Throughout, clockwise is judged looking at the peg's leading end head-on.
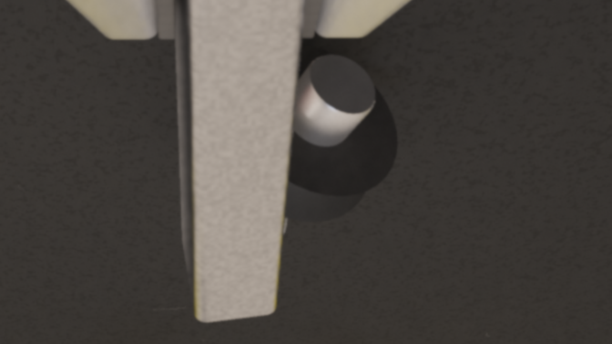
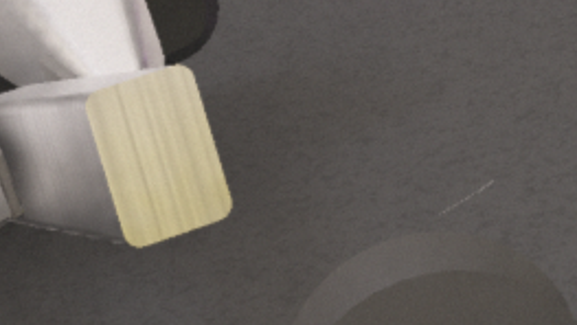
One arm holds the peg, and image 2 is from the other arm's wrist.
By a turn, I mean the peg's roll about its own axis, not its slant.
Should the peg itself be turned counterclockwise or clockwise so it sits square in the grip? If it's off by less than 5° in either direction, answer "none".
counterclockwise

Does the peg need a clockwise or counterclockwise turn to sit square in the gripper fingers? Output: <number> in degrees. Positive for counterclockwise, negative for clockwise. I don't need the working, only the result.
8

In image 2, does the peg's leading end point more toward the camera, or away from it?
toward
